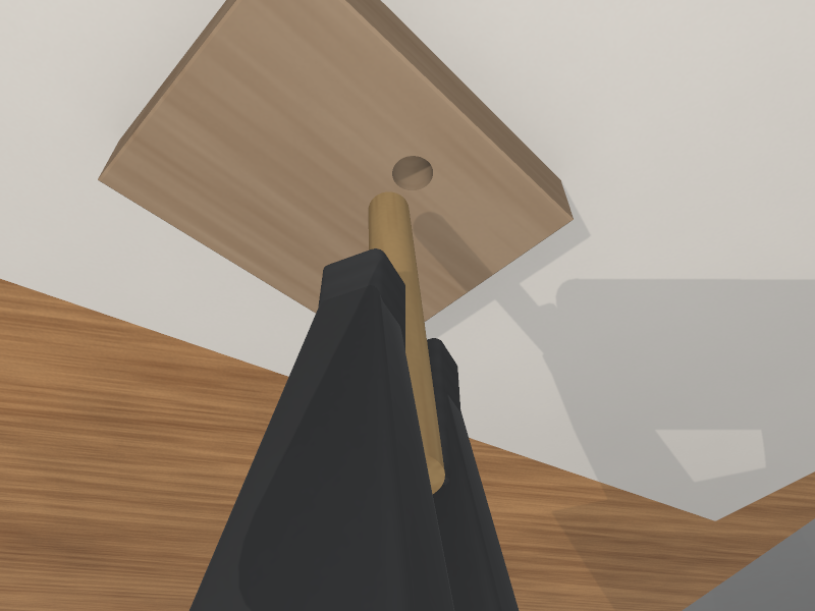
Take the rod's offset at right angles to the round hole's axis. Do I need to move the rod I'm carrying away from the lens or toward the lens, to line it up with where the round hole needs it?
I need to move it away from the lens.
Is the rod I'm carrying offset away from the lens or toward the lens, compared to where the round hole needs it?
It's offset toward the lens.
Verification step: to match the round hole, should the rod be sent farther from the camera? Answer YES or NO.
YES
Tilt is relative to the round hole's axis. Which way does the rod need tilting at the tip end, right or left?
Right
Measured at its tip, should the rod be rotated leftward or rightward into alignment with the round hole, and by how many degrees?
Rightward, 2°
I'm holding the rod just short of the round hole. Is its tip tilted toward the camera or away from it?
Away from the camera.
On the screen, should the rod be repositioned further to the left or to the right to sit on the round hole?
It should be repositioned further to the right.
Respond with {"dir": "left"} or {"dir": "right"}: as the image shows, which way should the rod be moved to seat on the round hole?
{"dir": "right"}
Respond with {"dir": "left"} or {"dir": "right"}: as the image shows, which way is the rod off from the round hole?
{"dir": "left"}
